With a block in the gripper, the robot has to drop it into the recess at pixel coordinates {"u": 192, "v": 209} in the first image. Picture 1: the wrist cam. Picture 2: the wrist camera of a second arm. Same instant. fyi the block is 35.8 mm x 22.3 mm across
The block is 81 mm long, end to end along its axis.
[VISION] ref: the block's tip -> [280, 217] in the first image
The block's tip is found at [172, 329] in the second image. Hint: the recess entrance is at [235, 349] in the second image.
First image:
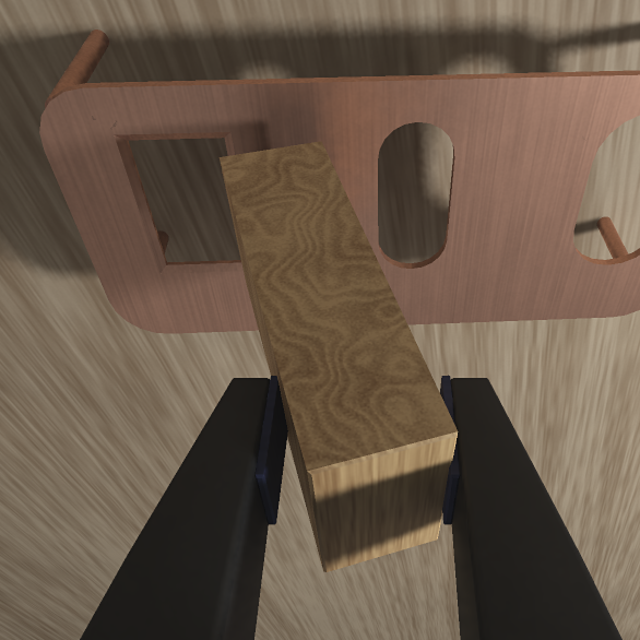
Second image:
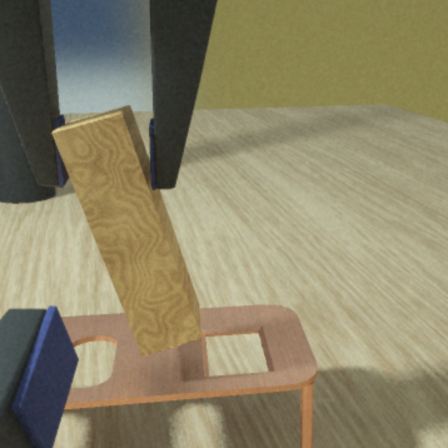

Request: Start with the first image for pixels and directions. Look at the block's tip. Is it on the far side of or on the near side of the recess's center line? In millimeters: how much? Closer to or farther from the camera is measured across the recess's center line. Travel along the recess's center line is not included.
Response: 13.3 mm to the near side
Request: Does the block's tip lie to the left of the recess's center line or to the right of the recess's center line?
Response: right
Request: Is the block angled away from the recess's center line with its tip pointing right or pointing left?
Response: left
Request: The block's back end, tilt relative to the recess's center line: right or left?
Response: right
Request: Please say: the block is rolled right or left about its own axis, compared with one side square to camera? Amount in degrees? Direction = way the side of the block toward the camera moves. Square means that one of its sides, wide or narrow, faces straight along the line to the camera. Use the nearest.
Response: 9° right
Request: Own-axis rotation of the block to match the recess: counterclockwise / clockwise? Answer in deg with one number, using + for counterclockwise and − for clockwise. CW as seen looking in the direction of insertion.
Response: 0
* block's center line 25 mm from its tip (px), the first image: [304, 286]
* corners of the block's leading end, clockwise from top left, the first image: [221, 157], [319, 142], [328, 265], [247, 281]
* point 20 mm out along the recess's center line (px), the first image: [180, 256]
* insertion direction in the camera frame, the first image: [-0.05, -0.75, 0.65]
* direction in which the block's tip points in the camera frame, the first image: [-0.30, -0.76, 0.58]
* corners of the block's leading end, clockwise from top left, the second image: [148, 320], [198, 305], [200, 338], [143, 356]
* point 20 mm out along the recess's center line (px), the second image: [233, 304]
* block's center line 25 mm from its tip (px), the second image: [150, 269]
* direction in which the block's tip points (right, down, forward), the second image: [0.24, 0.88, 0.41]
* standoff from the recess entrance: 14.1 mm
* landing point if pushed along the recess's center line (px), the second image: [175, 361]
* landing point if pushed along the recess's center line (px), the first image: [283, 185]
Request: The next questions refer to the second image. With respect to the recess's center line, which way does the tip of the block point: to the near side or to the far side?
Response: near side
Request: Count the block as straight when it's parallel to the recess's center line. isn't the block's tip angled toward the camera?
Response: yes
